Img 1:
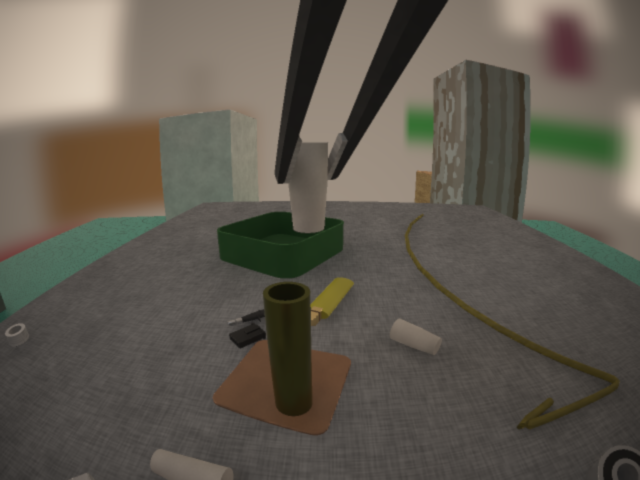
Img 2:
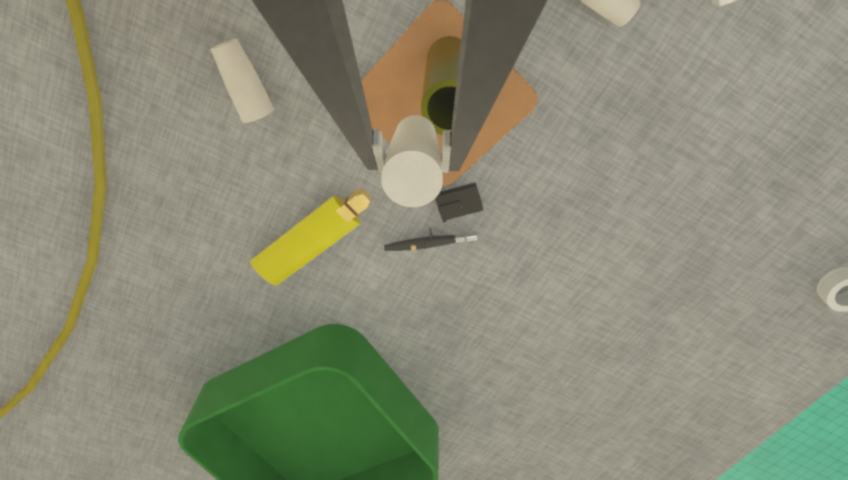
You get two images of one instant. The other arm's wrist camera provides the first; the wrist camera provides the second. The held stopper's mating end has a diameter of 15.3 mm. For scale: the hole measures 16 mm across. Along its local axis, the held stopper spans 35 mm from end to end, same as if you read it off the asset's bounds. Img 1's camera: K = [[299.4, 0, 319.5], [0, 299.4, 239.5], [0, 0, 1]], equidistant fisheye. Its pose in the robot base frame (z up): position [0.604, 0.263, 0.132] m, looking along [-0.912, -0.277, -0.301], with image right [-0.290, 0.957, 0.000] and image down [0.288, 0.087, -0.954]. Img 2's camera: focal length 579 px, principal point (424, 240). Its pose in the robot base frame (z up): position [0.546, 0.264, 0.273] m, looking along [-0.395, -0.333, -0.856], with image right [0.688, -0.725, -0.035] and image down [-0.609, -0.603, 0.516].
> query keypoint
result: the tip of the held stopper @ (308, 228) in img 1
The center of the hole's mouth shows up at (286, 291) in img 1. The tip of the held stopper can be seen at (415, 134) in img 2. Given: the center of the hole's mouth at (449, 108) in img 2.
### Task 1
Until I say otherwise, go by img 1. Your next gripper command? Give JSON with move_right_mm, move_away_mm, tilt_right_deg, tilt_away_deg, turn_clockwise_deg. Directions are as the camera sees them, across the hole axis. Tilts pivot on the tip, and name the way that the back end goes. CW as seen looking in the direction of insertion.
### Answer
{"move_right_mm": -10.1, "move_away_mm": -3.8, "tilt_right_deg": 1, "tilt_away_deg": 1, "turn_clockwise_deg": 0}
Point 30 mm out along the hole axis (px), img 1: (283, 223)
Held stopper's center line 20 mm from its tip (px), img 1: (307, 179)
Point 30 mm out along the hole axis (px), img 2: (449, 139)
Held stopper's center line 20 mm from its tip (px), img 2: (413, 158)
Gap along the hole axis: 26.9 mm
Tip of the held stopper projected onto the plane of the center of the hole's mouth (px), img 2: (419, 107)
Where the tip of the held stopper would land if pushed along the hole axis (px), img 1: (309, 287)
